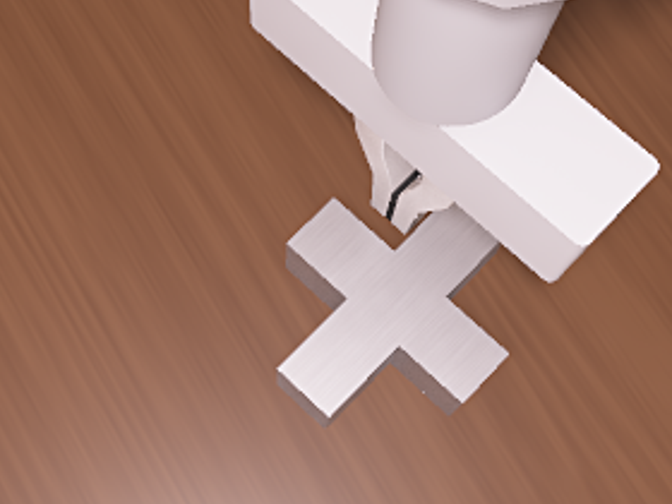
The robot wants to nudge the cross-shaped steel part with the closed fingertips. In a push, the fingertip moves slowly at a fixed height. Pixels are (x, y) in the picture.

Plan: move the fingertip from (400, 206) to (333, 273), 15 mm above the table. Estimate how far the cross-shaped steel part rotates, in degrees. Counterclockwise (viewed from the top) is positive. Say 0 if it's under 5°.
24
